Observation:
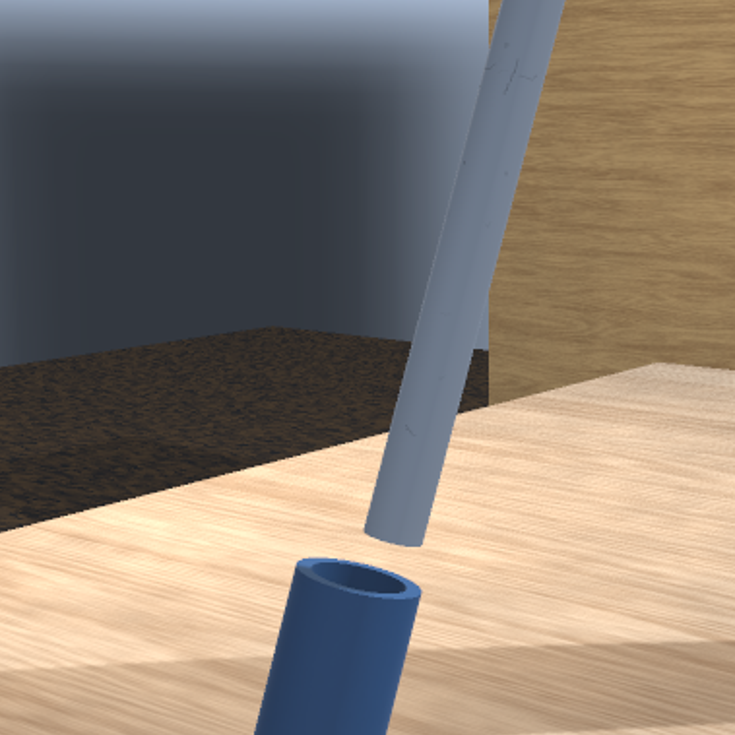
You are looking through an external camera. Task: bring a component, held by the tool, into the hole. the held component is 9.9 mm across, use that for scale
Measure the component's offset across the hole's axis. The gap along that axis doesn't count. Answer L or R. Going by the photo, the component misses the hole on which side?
R

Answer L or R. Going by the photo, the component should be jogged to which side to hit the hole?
L

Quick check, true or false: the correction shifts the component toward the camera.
False

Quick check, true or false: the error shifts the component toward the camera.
True
